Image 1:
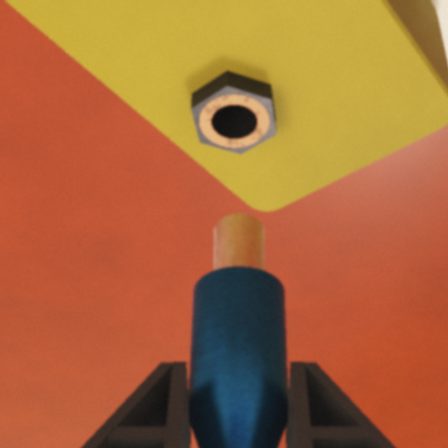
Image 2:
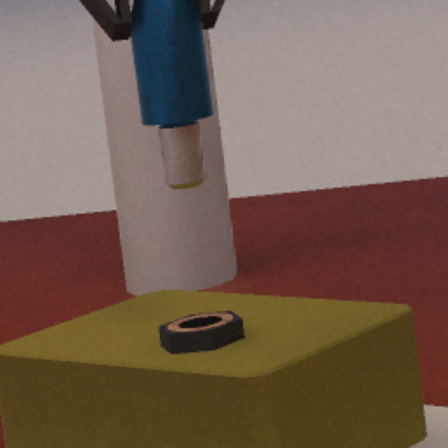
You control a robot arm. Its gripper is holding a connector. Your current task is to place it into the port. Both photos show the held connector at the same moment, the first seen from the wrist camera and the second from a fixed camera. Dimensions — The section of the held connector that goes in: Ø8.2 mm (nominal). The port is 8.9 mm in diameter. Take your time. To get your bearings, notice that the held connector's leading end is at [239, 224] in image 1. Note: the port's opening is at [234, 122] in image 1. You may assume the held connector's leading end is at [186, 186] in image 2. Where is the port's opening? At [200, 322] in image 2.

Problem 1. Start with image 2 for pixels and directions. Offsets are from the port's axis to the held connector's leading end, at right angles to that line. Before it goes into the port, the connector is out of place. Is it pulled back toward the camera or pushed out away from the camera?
Pushed out
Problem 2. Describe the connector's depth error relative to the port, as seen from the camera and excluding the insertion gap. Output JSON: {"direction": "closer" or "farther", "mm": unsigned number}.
{"direction": "farther", "mm": 4}
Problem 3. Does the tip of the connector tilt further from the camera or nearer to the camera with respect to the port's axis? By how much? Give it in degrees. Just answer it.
nearer, 1°
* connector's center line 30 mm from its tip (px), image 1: [238, 384]
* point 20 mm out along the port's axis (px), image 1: [234, 203]
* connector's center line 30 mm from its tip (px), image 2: [168, 42]
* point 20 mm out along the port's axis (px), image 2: [188, 226]
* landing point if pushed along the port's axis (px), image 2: [203, 317]
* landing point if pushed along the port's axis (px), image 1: [239, 107]
